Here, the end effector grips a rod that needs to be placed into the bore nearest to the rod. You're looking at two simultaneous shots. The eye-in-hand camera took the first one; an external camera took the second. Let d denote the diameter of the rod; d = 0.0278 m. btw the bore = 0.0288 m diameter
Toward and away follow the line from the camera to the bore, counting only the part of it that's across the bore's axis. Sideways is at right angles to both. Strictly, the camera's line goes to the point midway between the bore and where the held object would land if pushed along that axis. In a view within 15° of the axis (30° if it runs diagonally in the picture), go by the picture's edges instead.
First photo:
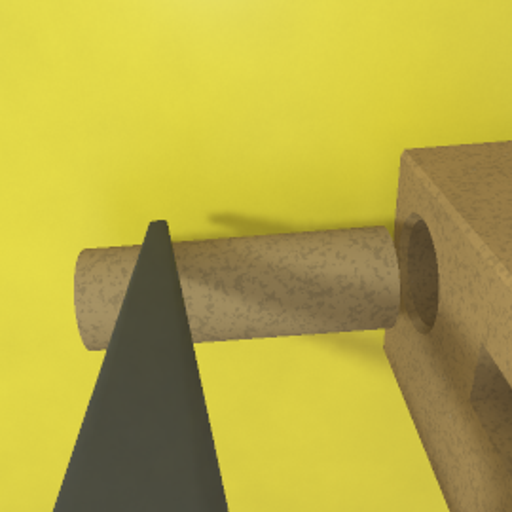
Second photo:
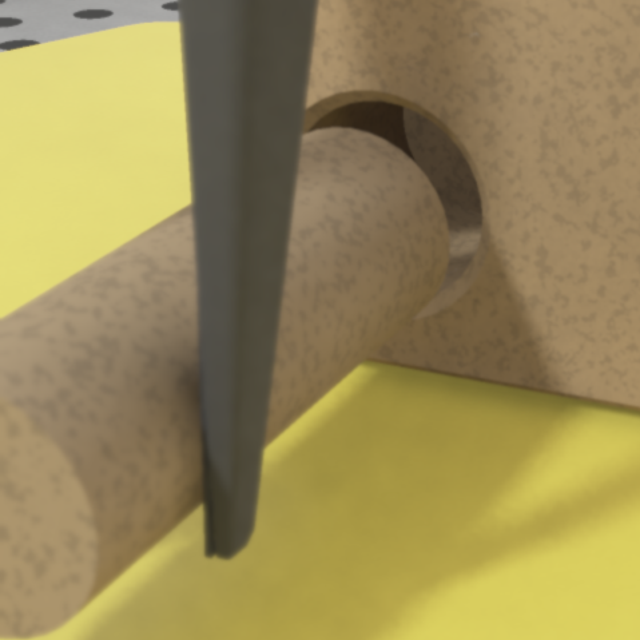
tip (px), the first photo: (384,276)
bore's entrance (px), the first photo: (416,273)
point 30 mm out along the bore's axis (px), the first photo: (305,282)
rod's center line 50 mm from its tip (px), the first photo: (200,291)
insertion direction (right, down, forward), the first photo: [1.00, -0.08, -0.02]
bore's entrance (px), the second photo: (378,207)
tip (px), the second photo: (352,229)
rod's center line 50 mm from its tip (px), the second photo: (146,381)
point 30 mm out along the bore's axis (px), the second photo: (271,286)
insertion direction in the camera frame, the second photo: [0.36, -0.38, 0.85]
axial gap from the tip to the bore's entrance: 8.6 mm
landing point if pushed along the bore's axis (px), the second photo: (381,208)
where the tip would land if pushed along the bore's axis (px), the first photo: (416,274)
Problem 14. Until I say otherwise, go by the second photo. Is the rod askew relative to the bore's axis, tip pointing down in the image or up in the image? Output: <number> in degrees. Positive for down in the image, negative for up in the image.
0.0
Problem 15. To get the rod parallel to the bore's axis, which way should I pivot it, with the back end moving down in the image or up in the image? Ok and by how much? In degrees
0.0 deg
